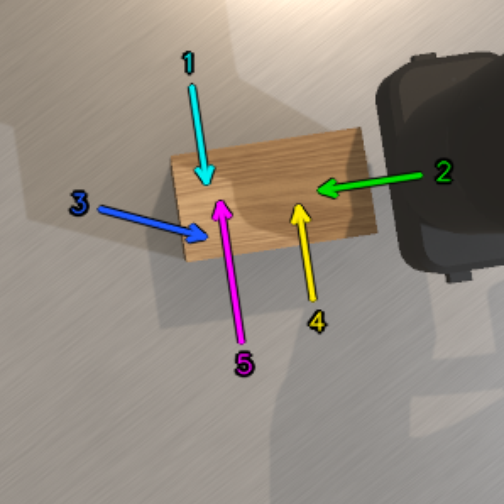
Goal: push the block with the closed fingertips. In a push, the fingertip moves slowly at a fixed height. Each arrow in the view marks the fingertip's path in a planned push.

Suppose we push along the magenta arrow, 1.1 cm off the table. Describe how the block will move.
It slides, and turns clockwise by about 45° (seen from above).
